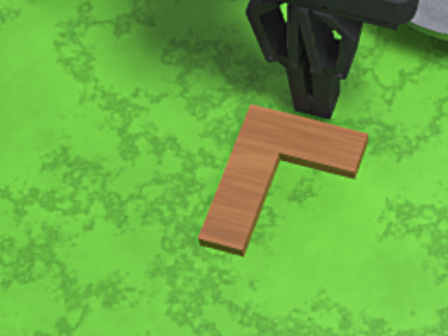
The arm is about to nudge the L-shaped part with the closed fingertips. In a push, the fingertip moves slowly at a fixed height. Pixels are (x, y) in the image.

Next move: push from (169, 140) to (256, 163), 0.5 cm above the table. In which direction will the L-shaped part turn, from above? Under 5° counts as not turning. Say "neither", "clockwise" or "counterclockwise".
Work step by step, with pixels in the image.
In the image, it goes mostly right.
The center of mass is at (273, 168).
The push's line passes through the center of mass.
Pushing right, through the center of mass, slides it with almost no turn.
Answer: neither
